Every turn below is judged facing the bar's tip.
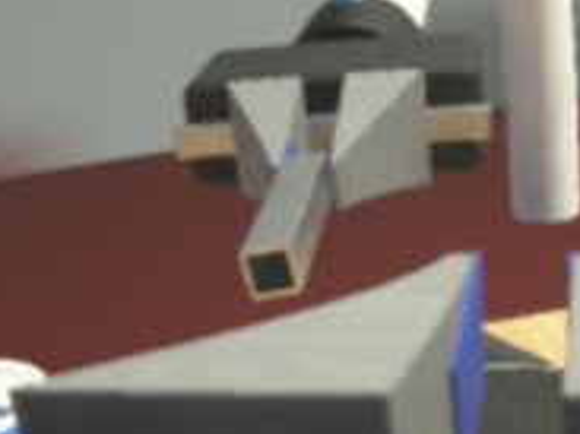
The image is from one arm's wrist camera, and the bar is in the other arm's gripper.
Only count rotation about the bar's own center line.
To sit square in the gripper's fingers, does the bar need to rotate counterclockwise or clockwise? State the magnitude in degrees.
Clockwise, 7°
